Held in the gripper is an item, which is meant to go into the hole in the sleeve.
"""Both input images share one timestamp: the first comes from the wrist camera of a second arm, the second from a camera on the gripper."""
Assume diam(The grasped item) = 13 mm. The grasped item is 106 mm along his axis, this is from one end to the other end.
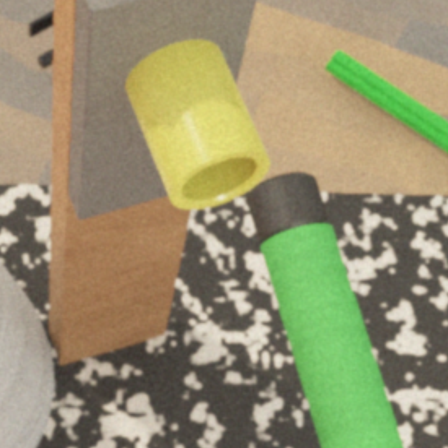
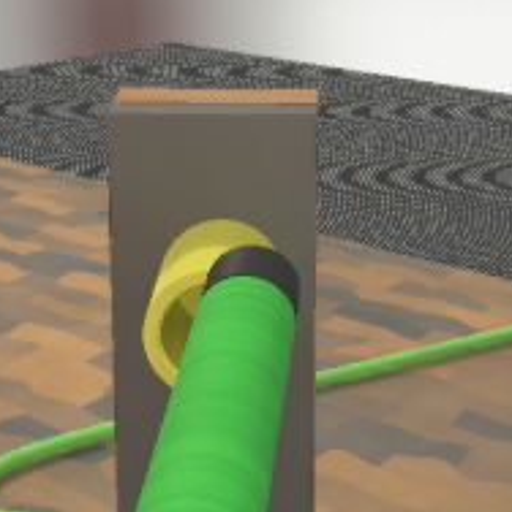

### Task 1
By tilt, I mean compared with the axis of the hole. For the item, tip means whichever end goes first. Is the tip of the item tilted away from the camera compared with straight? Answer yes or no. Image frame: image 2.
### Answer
no

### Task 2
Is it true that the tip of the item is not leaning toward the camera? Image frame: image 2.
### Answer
No

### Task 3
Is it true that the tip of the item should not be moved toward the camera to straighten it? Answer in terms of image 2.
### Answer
Yes

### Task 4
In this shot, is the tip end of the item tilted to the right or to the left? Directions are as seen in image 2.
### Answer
It's tilted to the right.

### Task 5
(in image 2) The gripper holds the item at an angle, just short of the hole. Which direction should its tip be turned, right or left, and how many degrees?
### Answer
Left, 3 degrees

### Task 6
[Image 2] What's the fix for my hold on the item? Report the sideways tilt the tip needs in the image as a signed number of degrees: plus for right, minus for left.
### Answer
-3°

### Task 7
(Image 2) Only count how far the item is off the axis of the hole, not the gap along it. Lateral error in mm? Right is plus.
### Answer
4.8 mm

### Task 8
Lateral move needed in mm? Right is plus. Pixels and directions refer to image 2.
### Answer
-4.8 mm

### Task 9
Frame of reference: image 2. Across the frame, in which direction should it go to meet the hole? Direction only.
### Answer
left

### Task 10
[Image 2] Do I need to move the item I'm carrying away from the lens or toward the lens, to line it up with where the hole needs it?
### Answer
I need to move it away from the lens.

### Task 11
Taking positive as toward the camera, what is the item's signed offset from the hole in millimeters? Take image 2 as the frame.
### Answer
+11.9 mm

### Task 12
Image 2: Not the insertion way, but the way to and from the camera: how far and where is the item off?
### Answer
11.9 mm too close to the camera
